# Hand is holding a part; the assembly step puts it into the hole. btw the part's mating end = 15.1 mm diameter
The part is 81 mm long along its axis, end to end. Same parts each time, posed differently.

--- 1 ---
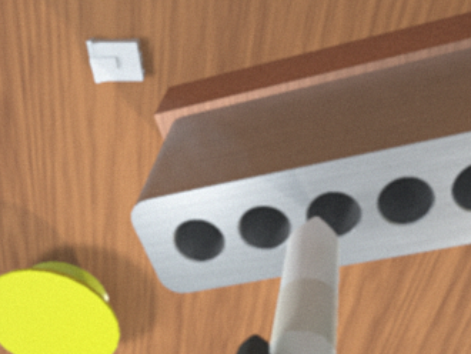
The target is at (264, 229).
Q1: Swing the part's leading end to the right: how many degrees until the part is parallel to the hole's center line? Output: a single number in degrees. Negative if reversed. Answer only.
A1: -3

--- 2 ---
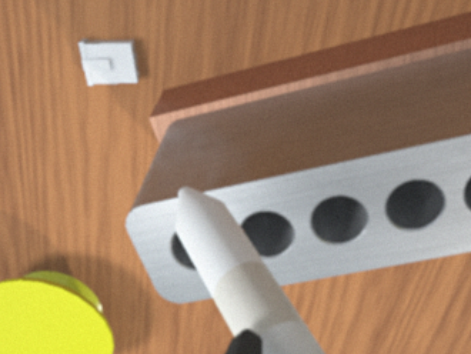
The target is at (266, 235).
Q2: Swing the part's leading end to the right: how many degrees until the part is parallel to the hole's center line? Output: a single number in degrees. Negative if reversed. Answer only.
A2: 30

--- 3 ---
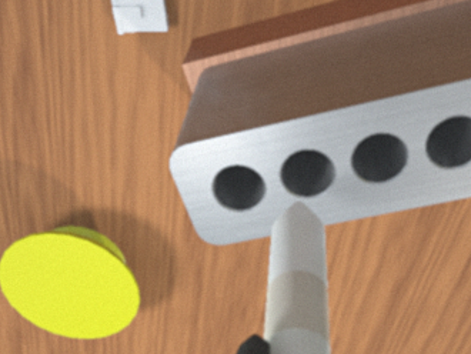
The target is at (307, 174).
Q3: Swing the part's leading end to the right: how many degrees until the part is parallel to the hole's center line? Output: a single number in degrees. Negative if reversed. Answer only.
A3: 0

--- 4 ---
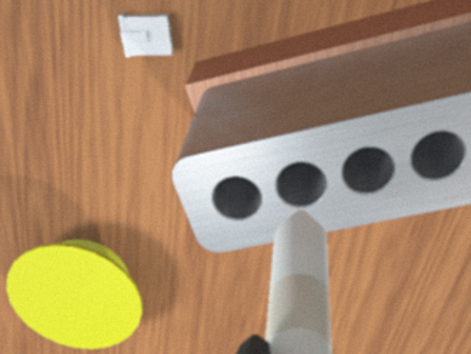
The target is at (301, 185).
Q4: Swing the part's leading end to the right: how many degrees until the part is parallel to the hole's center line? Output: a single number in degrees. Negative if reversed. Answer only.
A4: 0

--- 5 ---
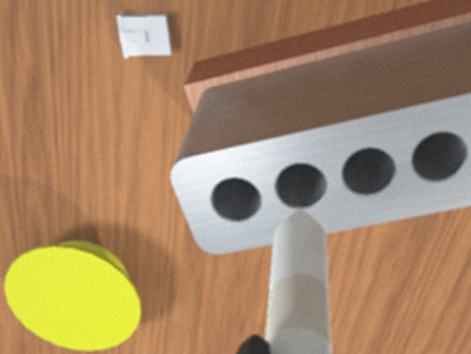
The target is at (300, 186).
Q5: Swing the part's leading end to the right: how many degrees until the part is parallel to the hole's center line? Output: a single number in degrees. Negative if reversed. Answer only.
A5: 0

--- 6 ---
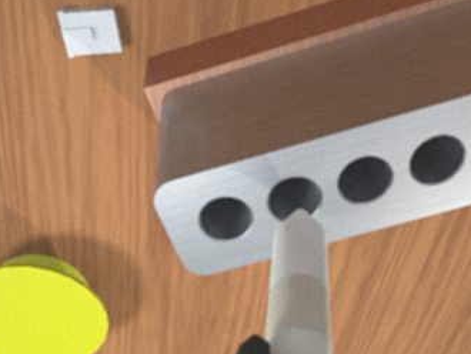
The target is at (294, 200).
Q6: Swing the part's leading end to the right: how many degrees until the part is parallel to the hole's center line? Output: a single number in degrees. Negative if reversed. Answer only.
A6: -7

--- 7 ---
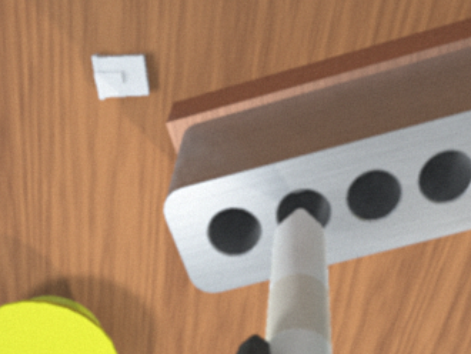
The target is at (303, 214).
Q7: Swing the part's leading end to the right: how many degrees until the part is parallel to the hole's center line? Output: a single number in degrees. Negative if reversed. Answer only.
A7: -6

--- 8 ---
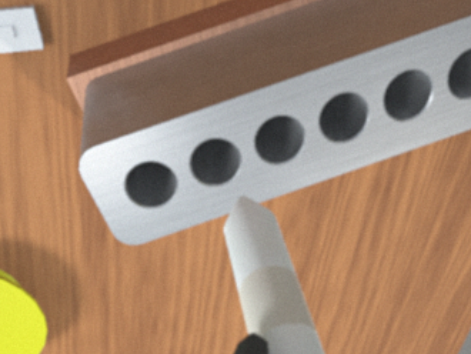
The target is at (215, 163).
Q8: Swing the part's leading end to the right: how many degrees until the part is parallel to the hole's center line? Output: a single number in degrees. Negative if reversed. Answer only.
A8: -2
